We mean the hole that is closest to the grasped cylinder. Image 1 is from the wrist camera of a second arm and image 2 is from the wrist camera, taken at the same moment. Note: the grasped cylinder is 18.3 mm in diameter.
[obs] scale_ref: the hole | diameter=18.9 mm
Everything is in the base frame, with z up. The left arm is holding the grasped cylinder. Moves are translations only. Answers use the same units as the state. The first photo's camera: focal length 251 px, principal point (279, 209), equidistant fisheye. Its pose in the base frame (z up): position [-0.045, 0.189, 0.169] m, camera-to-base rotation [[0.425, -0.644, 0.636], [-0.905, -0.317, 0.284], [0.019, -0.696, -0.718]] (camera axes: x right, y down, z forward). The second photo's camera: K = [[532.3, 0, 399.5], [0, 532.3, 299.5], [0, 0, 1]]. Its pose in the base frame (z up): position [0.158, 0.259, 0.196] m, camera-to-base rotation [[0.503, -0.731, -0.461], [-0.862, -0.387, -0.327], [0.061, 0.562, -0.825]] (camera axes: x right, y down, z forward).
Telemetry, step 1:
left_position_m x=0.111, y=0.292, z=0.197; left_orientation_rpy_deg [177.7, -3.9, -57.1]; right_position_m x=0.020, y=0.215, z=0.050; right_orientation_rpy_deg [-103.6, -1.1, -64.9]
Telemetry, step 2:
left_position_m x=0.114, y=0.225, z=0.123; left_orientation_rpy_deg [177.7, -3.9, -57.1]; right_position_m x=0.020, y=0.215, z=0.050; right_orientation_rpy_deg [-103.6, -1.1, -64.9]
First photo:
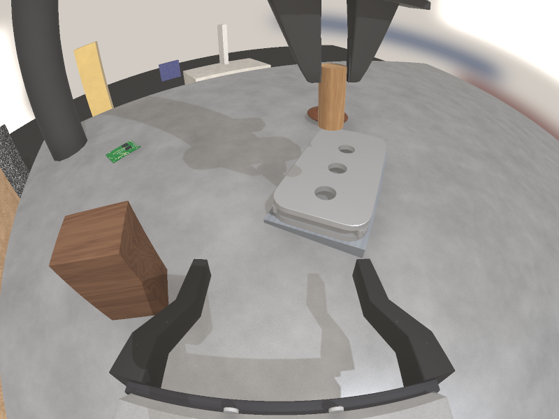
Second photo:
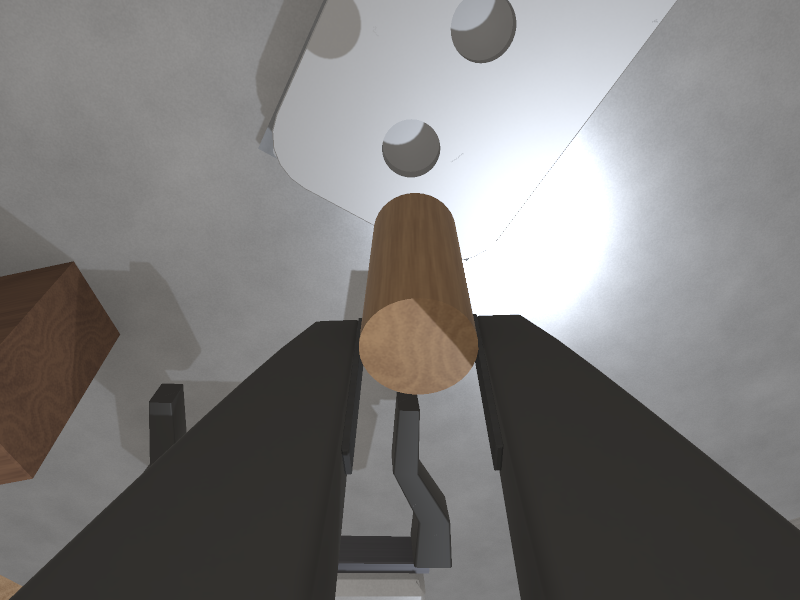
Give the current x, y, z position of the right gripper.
x=0.020, y=0.215, z=0.050
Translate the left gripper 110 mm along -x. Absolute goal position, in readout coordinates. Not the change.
x=0.004, y=0.225, z=0.123
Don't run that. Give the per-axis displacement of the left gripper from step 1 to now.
x=0.003, y=-0.067, z=-0.074
